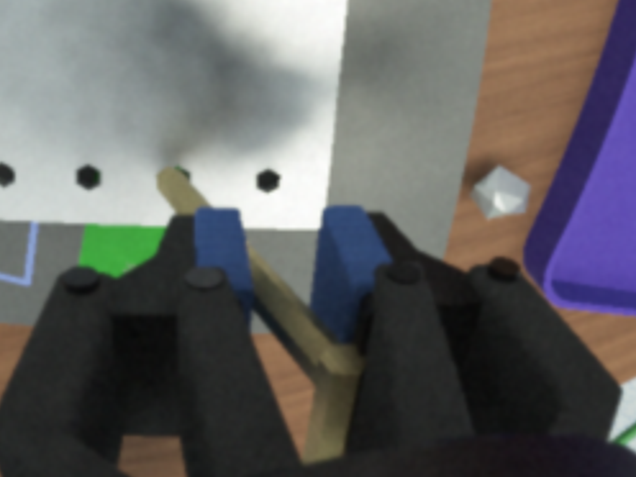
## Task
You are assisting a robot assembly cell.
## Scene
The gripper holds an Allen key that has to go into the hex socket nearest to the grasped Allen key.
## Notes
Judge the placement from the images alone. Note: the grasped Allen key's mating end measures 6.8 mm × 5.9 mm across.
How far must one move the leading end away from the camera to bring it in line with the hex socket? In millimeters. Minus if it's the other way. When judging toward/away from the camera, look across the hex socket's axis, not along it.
3.0
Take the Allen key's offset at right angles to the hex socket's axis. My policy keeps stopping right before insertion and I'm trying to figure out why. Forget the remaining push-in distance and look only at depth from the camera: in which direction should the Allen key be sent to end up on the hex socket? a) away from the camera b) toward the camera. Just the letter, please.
a
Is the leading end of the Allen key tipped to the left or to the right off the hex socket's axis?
Left
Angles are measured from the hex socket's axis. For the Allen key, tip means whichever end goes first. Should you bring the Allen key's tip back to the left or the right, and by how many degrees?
The right, 21°
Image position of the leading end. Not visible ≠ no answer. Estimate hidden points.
(167, 178)
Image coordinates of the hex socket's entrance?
(178, 179)
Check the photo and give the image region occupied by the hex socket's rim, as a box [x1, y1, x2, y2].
[164, 166, 191, 192]
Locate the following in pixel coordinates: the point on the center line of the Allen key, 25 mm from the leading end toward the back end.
(209, 226)
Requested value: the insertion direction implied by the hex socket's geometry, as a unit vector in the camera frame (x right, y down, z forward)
[0.00, -0.38, 0.92]
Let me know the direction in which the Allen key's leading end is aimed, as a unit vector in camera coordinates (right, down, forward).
[-0.35, -0.33, 0.87]
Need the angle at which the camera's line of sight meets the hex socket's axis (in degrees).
25
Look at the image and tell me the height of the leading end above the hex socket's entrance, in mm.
6.4
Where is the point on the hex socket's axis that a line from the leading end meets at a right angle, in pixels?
(177, 191)
